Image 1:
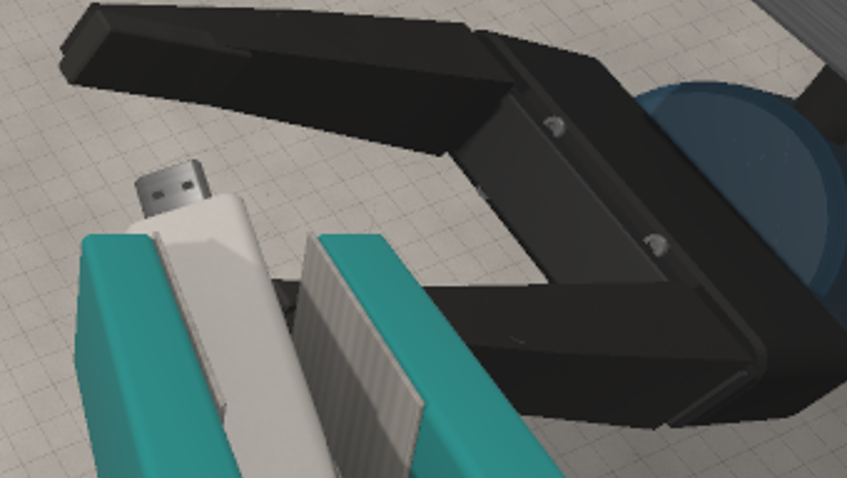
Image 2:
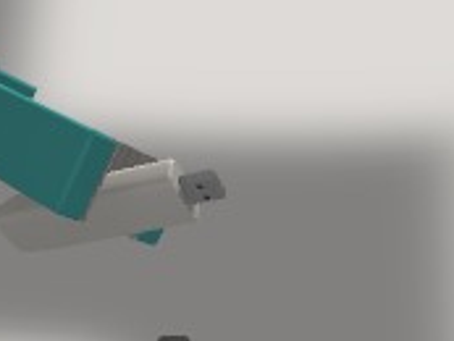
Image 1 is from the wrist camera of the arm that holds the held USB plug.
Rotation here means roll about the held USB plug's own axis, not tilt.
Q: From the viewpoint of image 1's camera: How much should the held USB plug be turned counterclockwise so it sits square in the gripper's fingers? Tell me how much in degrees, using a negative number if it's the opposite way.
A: -19

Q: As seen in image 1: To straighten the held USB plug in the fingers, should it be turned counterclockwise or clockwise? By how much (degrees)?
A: clockwise, 19 degrees

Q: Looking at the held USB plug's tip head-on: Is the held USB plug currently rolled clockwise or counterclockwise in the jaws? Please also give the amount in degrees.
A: clockwise, 19 degrees
